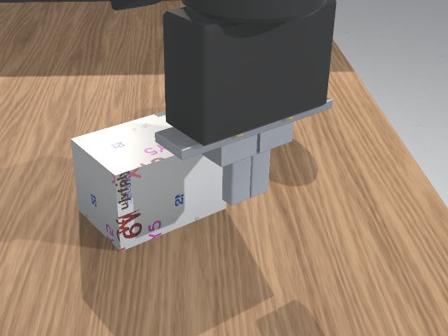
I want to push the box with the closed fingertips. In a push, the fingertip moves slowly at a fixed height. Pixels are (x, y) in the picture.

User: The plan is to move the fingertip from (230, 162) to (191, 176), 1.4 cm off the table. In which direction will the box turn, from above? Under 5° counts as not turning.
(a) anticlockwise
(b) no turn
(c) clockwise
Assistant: b
